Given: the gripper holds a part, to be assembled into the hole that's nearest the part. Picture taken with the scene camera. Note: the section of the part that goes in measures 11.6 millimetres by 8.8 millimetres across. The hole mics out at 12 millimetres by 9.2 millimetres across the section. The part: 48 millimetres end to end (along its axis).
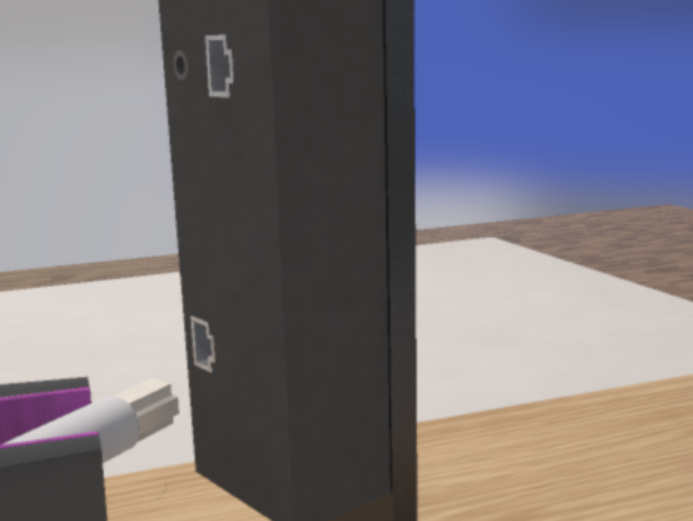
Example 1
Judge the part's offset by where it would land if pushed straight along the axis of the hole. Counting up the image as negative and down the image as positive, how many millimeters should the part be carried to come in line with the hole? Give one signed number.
-12 mm

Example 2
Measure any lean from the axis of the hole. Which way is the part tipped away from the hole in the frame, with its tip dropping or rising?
rising

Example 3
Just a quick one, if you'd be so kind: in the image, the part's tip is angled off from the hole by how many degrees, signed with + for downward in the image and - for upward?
-8°

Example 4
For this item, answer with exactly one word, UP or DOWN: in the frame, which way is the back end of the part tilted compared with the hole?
DOWN

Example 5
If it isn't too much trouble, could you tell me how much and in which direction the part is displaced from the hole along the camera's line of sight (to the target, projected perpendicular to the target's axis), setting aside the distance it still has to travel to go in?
5 mm away from the camera

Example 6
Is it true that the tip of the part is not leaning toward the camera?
Yes
